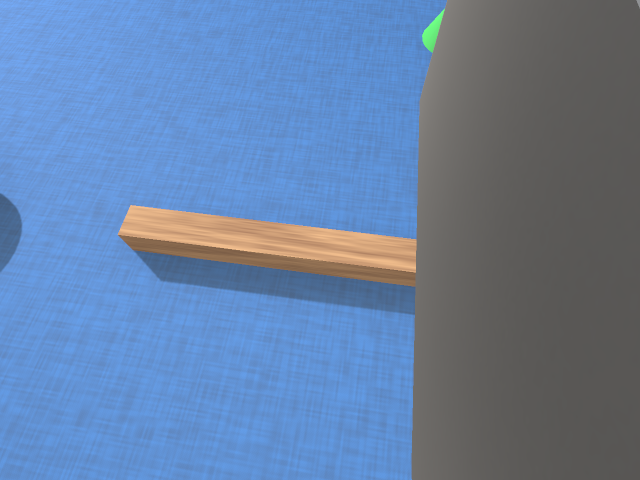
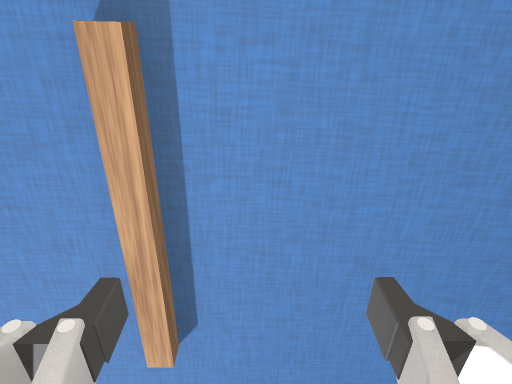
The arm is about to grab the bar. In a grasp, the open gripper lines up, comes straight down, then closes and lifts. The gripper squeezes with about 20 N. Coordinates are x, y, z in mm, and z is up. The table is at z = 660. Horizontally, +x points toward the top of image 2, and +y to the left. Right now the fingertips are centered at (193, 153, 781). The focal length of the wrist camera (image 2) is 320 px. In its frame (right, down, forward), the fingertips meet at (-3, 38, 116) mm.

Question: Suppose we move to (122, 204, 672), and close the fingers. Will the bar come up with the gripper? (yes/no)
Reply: yes

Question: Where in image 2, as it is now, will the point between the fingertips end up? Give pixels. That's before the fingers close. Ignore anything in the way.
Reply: (183, 257)

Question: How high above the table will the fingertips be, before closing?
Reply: 12 mm

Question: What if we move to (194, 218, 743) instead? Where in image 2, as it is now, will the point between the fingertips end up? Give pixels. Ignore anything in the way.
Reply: (109, 234)

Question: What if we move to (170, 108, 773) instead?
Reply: (356, 321)
